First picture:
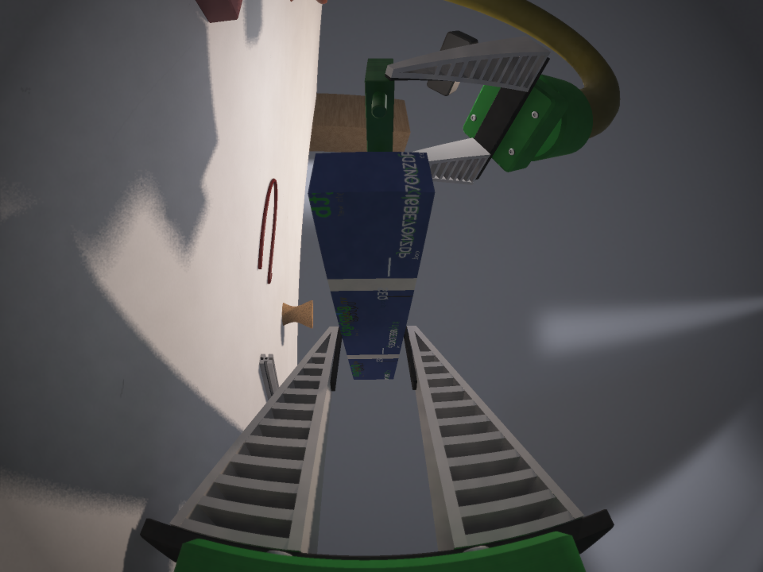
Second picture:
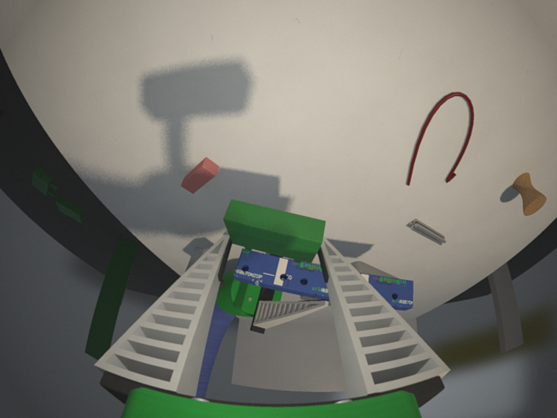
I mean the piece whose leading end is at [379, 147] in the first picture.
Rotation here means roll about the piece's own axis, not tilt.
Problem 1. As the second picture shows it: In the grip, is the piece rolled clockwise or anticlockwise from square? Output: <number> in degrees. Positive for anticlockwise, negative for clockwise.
-14

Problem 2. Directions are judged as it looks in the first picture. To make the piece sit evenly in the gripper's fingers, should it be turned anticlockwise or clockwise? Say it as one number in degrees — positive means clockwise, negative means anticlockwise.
14

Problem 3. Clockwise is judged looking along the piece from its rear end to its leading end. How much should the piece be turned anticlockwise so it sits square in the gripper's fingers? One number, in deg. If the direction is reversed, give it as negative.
14

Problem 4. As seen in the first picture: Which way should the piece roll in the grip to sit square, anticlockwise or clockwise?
Clockwise
